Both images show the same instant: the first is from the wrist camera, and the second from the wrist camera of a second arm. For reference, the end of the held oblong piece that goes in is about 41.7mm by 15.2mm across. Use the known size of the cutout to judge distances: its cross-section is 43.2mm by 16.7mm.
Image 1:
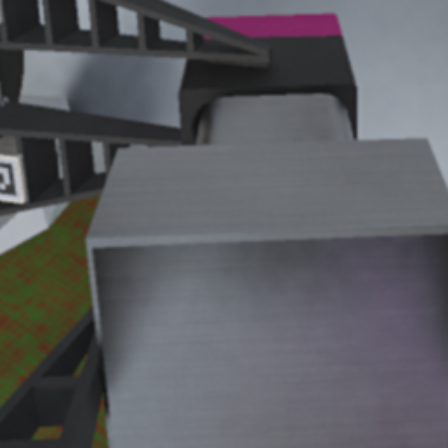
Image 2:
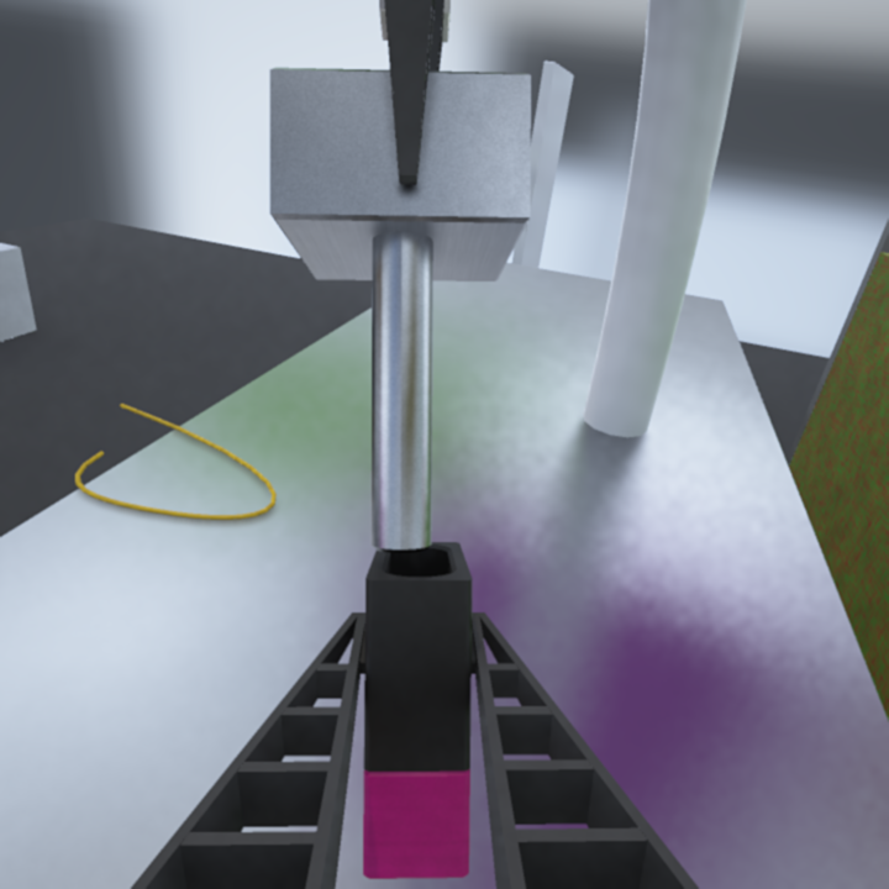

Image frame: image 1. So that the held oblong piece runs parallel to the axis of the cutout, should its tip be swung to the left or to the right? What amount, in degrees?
0°

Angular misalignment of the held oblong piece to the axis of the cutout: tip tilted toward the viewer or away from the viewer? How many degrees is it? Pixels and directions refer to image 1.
0°

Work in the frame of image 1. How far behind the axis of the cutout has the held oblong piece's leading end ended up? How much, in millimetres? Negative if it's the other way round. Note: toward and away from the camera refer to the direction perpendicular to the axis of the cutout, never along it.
-4.5

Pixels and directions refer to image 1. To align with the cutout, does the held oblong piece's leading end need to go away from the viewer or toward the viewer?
away

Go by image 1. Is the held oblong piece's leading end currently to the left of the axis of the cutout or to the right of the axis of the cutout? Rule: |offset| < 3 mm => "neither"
neither

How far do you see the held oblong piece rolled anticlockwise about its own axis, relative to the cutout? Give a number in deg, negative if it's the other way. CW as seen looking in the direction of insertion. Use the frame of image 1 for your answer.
0

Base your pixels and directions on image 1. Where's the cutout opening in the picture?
(269, 126)

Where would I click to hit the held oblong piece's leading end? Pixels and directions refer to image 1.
(274, 118)

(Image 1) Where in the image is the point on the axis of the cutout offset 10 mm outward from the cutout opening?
(269, 141)

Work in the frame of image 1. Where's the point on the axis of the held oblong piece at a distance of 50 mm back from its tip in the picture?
(276, 206)

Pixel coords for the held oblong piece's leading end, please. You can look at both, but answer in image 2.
(402, 539)

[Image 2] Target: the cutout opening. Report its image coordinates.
(419, 558)

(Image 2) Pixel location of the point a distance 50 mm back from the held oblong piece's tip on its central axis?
(403, 355)

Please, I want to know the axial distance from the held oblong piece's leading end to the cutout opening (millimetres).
4.9 mm

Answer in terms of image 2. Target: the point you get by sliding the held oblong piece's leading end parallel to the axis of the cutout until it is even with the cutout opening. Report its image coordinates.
(402, 557)

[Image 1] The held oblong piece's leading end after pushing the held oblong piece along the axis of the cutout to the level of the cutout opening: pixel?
(274, 111)
